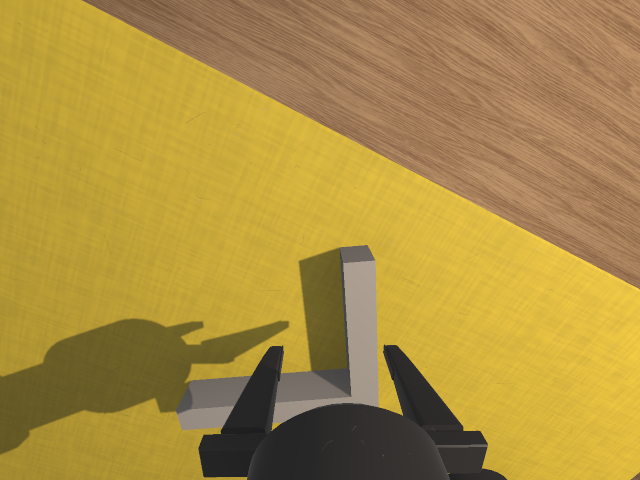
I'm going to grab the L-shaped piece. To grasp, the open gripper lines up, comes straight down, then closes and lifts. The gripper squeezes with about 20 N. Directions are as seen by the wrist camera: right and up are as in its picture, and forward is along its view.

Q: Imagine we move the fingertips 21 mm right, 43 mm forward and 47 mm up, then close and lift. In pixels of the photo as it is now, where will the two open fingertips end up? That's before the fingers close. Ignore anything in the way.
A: (321, 258) and (399, 258)

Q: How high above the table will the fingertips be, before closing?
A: 7 mm

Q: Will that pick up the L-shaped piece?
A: Yes.
